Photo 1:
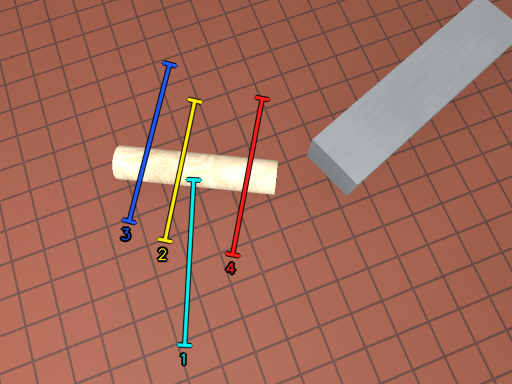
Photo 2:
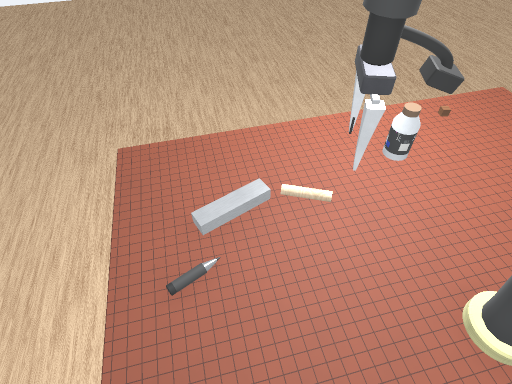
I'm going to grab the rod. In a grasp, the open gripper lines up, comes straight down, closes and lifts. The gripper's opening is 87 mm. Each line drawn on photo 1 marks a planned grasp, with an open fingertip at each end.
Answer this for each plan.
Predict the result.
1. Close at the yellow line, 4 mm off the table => It's held firmly, and lifts cleanly.
